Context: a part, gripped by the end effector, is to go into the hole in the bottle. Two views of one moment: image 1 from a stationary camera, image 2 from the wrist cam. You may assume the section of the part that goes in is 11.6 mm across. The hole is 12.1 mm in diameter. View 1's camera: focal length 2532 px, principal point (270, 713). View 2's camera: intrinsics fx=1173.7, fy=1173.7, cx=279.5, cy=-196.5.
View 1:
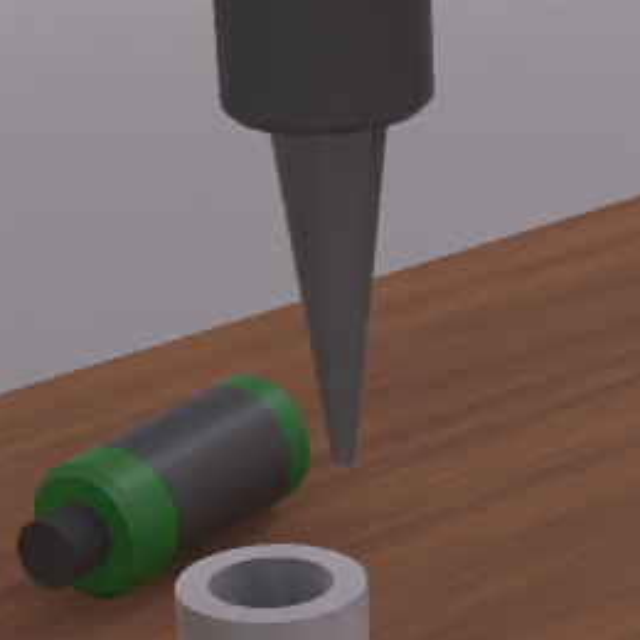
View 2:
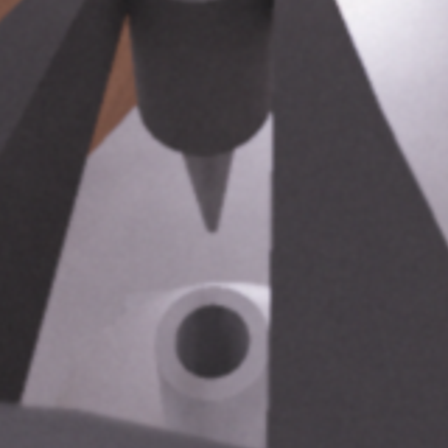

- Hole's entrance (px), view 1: (270, 582)
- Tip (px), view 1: (343, 462)
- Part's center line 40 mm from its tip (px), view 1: (325, 62)
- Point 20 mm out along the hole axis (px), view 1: (260, 384)
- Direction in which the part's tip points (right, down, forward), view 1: [0.06, 0.87, 0.48]
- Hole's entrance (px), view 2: (212, 340)
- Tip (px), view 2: (212, 226)
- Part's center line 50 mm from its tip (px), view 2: (202, 40)
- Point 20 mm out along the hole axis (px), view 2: (207, 274)
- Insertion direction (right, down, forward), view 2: [0.00, 0.78, 0.63]
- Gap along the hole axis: 6.5 mm
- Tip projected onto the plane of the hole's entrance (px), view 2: (213, 248)
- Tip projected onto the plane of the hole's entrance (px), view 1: (346, 522)
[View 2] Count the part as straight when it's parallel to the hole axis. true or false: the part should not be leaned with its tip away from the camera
true
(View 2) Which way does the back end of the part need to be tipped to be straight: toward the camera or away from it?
The back end needs to be tipped away from the camera.
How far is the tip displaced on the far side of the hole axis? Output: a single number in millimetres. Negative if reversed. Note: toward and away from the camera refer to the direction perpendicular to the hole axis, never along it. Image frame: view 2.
+16.0
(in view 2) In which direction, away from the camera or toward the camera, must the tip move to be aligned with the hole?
Toward
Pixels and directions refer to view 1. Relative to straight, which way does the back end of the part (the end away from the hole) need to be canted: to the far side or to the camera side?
Far side
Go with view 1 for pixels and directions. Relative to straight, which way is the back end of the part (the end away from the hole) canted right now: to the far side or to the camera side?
Camera side
